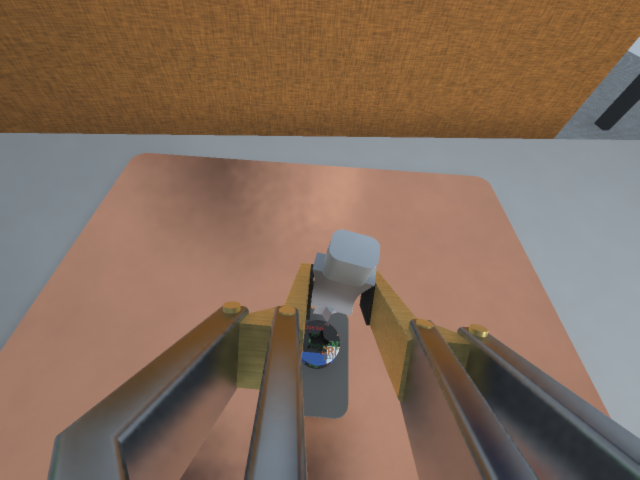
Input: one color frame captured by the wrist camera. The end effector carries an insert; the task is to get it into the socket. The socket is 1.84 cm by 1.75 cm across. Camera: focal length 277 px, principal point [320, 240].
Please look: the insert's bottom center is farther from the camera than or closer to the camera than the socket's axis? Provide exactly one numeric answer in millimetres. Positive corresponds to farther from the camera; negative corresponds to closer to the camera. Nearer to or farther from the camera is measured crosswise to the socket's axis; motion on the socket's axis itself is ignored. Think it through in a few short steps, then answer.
Bottom at [325, 308], socket at [318, 341]
Gap along the axis ≈ 60.8 mm
Pushed straight in, it lands at [318, 341]
Its miss has a component of 0.1 px closer to the camera
Scale that way ≈ 1.37 px/mm
Offset = 0.1 / 1.37 = 0.1 mm
Final answer: -0.1

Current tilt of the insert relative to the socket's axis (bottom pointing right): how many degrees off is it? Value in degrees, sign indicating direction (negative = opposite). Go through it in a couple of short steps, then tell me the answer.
Bottom at [325, 308]
50 mm back along its center line: [346, 266]
If it were straight, that would be at [335, 261]
The difference has a component of 11.1 px right
At about 2.4 px/mm, that's 11.1 / 2.4 = 4.6 mm
Its top leans asin(4.6 / 50) = 5° that way, so its bottom points left
Final answer: -5

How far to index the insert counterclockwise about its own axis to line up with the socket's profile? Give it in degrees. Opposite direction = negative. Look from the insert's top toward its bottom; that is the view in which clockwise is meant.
+8
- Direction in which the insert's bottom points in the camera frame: [-0.16, 0.55, 0.82]
